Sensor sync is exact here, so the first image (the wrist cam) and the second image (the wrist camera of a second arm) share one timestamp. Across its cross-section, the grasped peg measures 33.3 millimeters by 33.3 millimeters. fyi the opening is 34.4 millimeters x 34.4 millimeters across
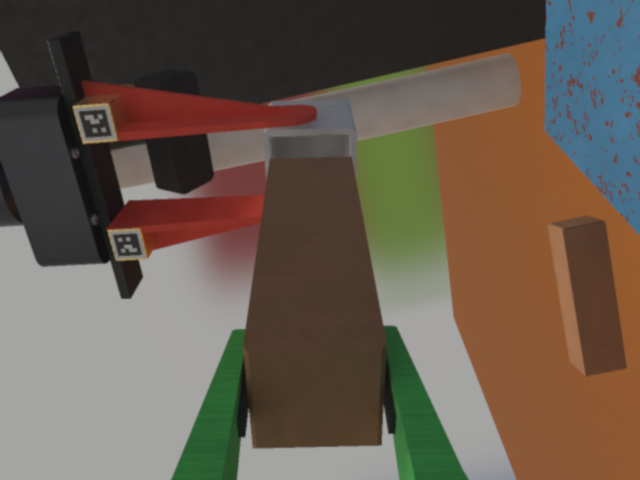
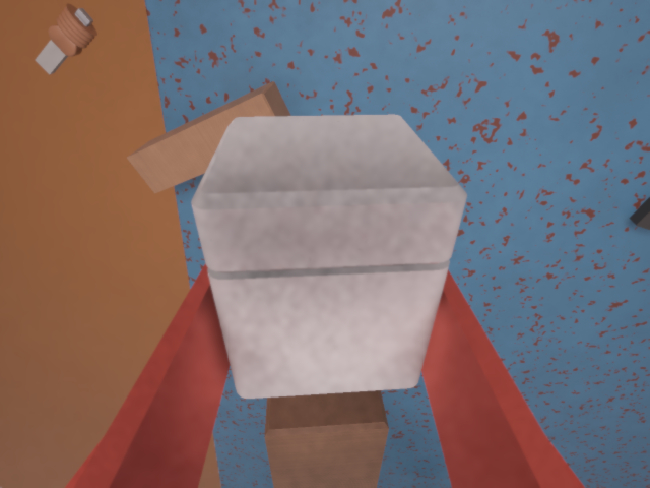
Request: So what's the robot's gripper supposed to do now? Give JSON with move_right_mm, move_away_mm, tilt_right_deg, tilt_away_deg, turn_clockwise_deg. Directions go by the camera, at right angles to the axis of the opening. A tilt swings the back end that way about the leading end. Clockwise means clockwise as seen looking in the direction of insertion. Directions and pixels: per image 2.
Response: {"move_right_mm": 0.0, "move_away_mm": 0.0, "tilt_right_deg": 0, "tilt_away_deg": 0, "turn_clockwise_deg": 0}
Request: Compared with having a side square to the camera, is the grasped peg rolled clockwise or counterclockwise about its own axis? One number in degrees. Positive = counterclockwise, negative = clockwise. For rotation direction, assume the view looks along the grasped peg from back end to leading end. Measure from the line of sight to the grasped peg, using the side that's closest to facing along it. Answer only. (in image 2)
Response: -4
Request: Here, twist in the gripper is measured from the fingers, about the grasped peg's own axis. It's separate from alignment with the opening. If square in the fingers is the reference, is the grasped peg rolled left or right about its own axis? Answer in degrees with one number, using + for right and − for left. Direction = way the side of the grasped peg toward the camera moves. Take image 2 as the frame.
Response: 0
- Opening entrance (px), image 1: (311, 173)
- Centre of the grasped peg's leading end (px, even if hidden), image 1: (311, 193)
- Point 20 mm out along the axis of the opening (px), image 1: (311, 190)
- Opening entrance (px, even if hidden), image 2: (323, 322)
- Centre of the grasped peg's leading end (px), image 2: (323, 375)
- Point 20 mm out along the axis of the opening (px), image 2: (323, 368)
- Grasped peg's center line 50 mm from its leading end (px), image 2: (322, 453)
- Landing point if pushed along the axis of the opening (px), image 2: (323, 322)
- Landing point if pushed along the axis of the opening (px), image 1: (311, 173)
